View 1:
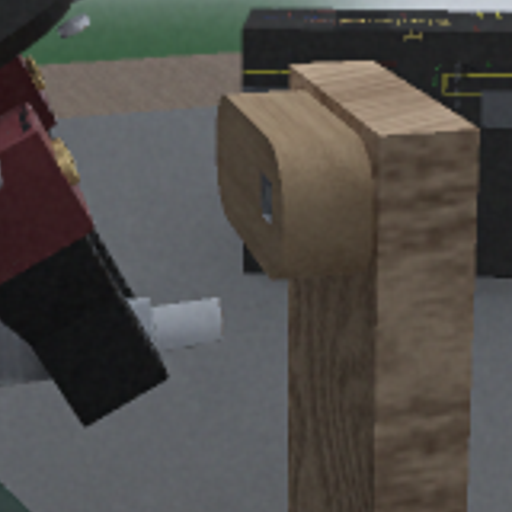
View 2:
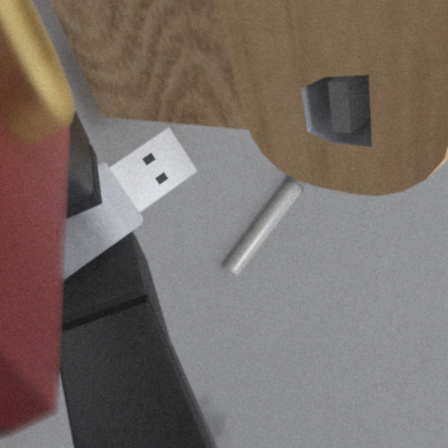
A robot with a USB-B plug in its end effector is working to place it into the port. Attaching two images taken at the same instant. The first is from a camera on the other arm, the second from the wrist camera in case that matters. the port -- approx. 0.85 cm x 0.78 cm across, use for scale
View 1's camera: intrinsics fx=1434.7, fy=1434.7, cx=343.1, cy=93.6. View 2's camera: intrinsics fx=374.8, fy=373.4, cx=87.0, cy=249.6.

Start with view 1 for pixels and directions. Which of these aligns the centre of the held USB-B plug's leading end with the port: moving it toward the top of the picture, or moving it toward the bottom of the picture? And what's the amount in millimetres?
up, 20 mm
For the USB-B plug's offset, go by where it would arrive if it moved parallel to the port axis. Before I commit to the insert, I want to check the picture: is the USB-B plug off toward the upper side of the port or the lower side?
It's off toward the lower side in the picture.
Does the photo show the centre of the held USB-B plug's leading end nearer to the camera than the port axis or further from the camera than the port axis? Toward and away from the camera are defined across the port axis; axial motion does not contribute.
further
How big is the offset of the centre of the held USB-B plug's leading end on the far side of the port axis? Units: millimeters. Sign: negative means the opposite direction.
4
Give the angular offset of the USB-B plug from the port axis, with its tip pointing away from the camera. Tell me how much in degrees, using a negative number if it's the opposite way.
-1
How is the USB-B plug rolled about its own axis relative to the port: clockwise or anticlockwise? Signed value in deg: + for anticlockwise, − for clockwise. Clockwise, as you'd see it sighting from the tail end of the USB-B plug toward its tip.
26
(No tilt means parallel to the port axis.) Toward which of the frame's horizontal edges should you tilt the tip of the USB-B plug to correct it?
Toward the bottom edge
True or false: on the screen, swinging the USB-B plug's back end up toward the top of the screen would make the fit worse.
False
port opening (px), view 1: [266, 198]
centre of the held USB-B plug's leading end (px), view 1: [219, 320]
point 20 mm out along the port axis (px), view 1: [152, 207]
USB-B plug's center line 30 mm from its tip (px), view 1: [44, 346]
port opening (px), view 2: [334, 111]
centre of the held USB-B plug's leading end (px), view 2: [175, 154]
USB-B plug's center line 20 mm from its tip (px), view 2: [75, 223]
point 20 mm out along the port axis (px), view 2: [210, 209]
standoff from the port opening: 9 mm
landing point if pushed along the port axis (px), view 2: [215, 123]
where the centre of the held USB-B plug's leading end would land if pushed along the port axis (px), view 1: [270, 315]
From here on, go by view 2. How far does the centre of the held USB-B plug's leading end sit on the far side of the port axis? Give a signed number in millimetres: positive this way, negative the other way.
19
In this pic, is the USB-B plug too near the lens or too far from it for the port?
Too far
